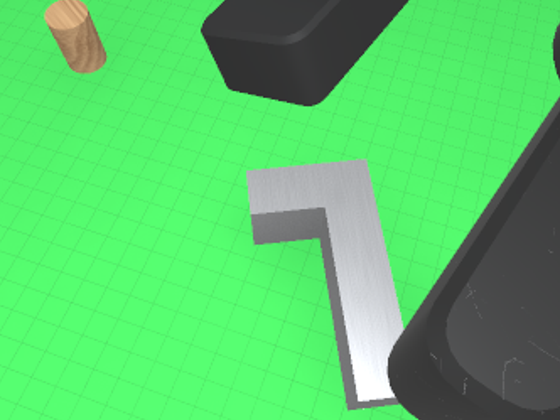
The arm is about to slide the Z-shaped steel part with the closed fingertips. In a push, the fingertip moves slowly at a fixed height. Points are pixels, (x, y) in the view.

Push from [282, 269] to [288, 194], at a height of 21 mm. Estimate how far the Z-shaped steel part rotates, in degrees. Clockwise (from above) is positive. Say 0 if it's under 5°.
13
